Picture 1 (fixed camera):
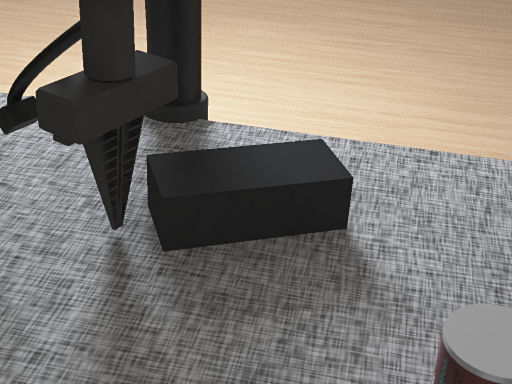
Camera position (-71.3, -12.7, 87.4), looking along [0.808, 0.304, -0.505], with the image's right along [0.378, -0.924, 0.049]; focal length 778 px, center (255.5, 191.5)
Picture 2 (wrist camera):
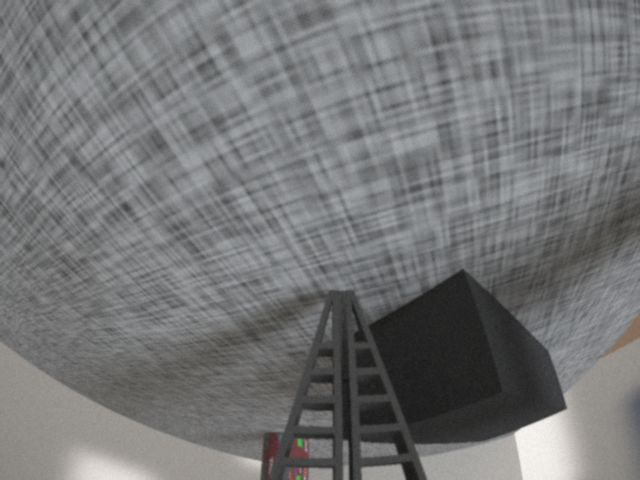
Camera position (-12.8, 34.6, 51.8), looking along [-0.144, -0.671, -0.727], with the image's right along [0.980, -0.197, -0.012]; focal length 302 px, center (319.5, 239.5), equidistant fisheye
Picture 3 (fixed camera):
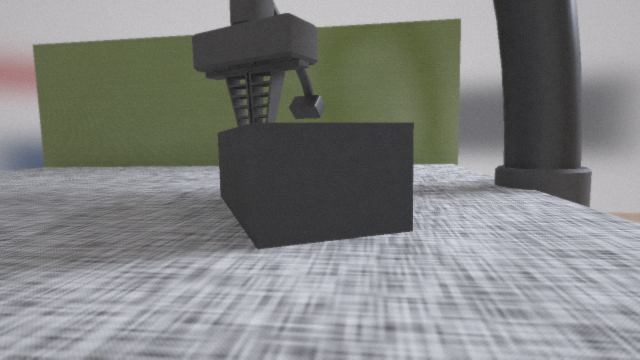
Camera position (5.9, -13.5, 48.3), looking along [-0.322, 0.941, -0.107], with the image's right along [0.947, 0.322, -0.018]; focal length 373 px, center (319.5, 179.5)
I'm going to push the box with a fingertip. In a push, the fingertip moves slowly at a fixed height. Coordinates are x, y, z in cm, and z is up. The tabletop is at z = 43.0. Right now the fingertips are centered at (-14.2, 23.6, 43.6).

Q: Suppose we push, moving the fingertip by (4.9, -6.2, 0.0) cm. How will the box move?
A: It slides along with almost no turn.

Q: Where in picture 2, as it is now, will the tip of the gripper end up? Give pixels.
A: (433, 340)

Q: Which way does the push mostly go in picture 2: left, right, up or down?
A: right

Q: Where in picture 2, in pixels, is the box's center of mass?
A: (480, 388)

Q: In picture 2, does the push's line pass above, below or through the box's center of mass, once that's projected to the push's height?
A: Through it

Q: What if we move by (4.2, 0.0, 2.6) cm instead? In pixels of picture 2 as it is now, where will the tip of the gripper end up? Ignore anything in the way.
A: (446, 330)

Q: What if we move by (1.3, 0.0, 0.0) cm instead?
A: (369, 288)

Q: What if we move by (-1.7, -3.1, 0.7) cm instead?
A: (319, 341)
